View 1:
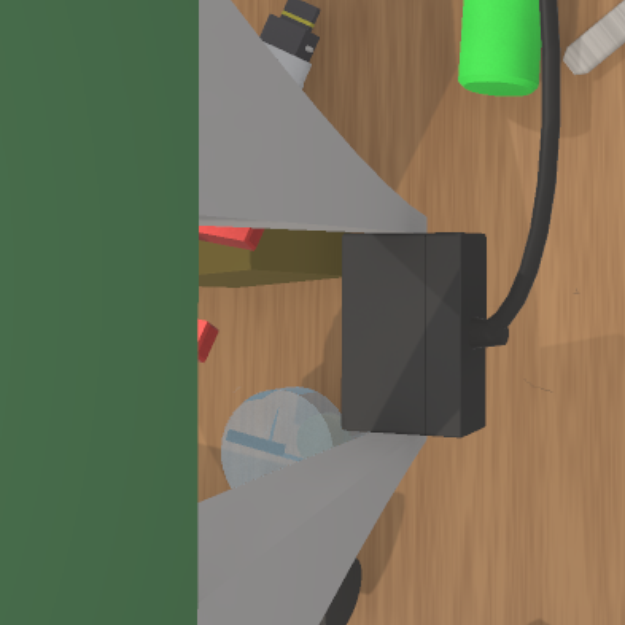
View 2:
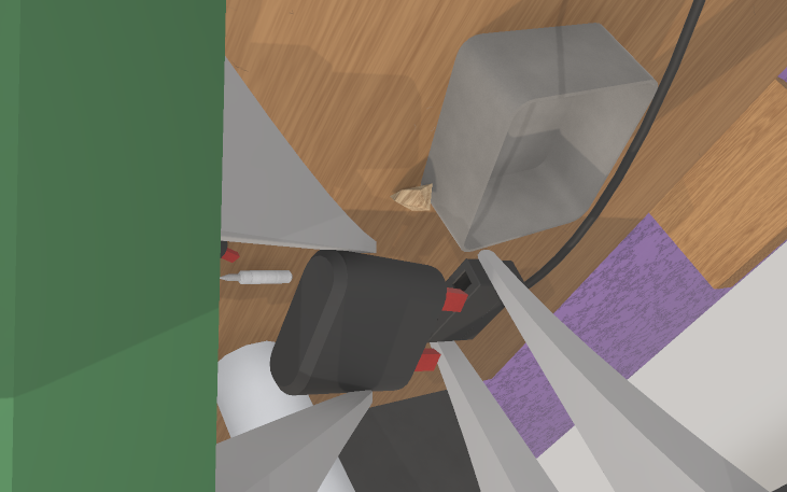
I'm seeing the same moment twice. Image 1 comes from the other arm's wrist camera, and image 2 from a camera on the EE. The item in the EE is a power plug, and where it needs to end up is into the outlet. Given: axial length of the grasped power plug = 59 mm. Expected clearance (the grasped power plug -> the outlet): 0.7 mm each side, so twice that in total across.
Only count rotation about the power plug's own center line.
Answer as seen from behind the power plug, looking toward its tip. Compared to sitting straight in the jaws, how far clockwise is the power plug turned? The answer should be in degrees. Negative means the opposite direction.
24.8
